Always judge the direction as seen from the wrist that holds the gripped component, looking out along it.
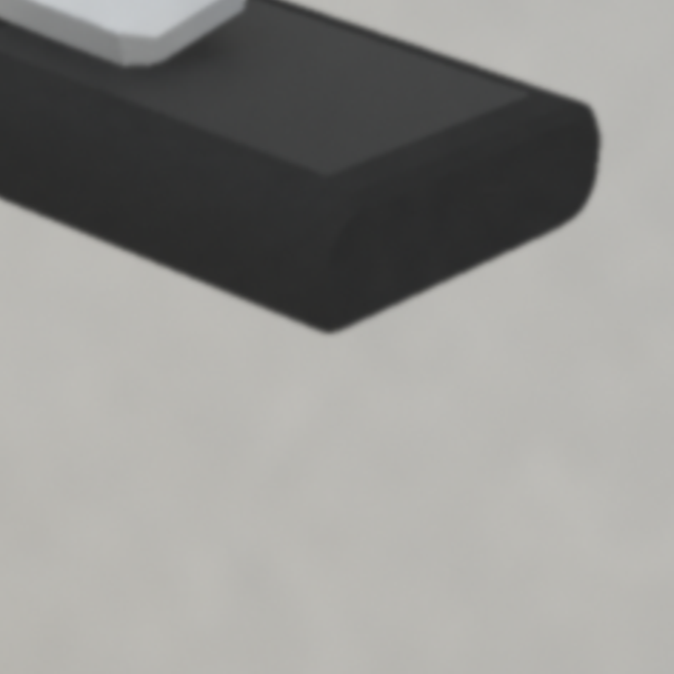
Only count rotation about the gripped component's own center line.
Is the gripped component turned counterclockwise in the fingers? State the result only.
Yes
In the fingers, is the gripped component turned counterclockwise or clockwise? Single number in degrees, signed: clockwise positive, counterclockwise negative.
-13
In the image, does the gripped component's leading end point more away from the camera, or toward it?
Toward
